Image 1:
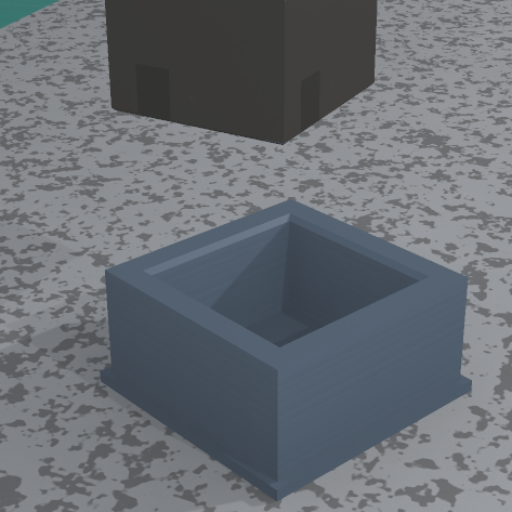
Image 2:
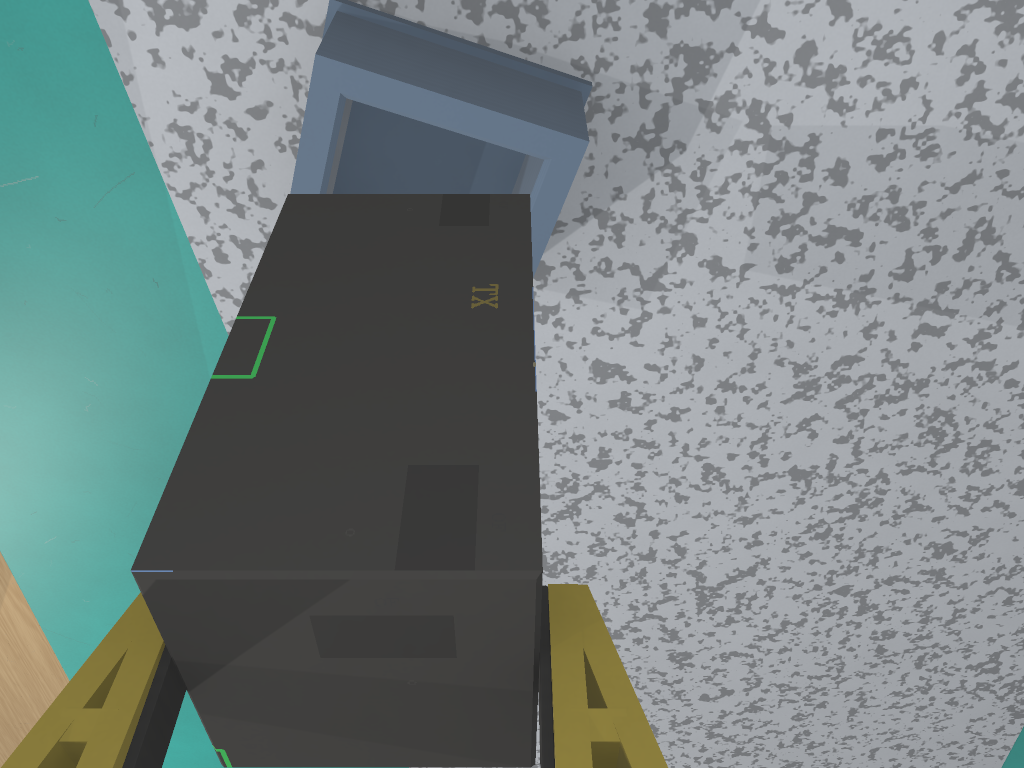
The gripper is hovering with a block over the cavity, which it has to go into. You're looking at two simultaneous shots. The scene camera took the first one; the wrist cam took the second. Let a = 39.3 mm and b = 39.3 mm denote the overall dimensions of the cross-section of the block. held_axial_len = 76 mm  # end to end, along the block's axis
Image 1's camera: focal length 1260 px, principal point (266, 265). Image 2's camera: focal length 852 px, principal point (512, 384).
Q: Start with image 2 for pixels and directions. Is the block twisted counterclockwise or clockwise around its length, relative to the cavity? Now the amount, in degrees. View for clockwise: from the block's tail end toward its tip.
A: 18° counterclockwise
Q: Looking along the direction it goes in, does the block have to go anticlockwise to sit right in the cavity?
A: No
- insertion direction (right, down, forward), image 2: [0.00, -0.65, 0.76]
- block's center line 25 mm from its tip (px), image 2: (404, 383)
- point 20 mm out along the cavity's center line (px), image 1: (285, 192)
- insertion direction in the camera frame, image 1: [0.00, 0.89, 0.46]
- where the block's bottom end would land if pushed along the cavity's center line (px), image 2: (435, 176)
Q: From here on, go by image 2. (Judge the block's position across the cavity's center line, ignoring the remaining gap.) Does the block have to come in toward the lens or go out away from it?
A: out
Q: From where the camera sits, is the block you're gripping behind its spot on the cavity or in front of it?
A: In front
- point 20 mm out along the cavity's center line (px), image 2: (413, 267)
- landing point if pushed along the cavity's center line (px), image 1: (248, 288)
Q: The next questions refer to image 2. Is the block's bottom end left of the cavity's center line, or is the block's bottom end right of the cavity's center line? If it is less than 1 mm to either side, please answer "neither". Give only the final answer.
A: right
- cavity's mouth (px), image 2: (421, 219)
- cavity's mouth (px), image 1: (285, 273)
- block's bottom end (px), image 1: (246, 97)
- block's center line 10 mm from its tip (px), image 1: (245, 50)
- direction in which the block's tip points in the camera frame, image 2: [0.00, -0.65, 0.76]
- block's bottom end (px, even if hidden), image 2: (418, 292)
